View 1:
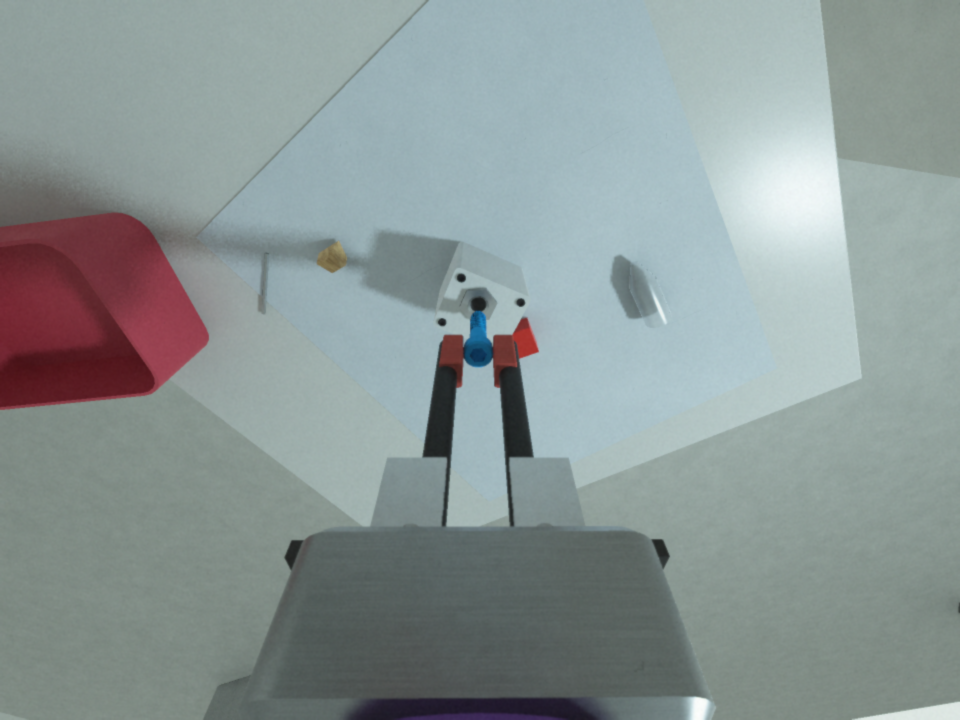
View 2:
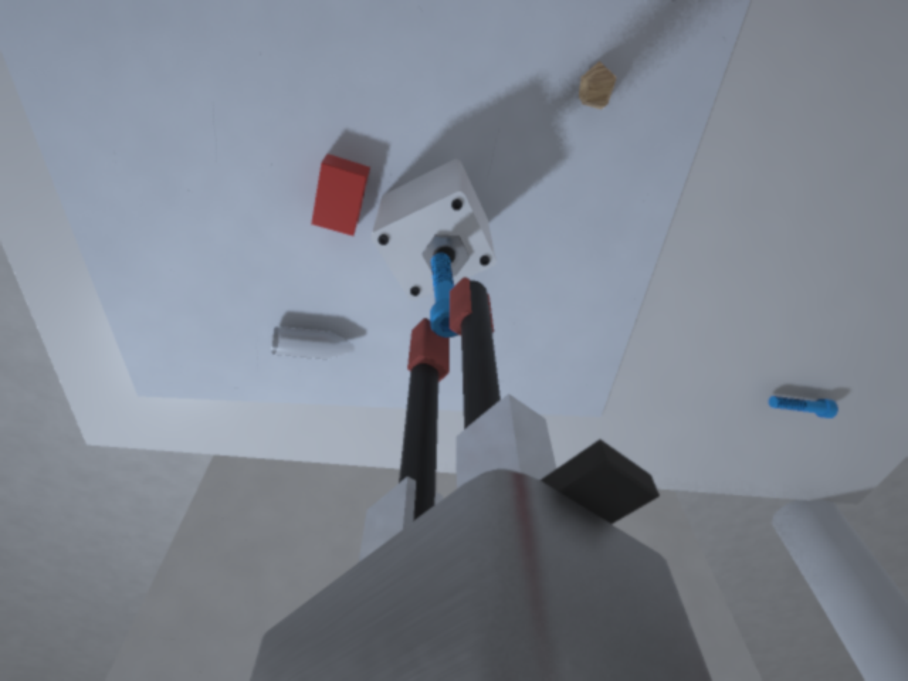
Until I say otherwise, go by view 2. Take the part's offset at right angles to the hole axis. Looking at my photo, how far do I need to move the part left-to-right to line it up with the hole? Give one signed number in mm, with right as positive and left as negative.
+2.8 mm
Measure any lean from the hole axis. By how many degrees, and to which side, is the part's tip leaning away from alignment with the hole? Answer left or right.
4 degrees, left
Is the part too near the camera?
Yes
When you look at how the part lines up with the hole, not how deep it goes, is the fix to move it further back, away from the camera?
Yes
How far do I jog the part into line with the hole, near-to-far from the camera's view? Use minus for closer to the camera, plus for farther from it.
+2.5 mm
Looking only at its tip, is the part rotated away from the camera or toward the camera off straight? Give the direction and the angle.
Toward the camera, 4°
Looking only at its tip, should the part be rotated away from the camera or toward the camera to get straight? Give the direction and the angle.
Away from the camera, 4°
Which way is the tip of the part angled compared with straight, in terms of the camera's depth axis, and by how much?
Toward the camera, 4°
